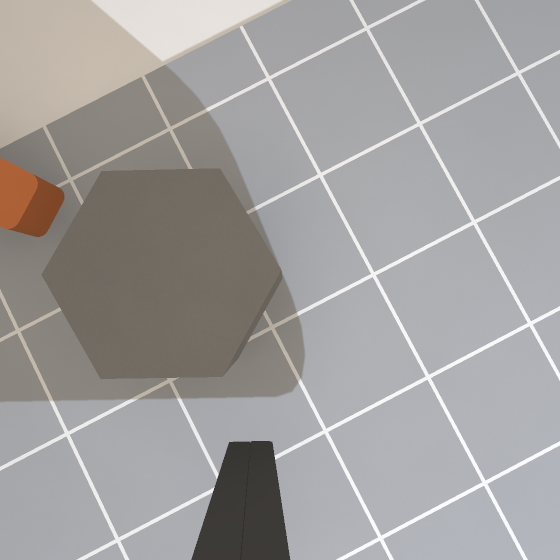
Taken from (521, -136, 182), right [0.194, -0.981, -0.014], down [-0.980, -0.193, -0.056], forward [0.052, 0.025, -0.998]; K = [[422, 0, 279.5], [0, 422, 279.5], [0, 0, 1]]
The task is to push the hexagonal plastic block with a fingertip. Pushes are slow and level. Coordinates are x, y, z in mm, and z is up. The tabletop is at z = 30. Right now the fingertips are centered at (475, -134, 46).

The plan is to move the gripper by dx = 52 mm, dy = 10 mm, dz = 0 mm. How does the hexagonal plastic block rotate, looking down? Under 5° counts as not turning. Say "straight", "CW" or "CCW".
CCW

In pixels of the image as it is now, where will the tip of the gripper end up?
(252, 278)

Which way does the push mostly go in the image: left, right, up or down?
up
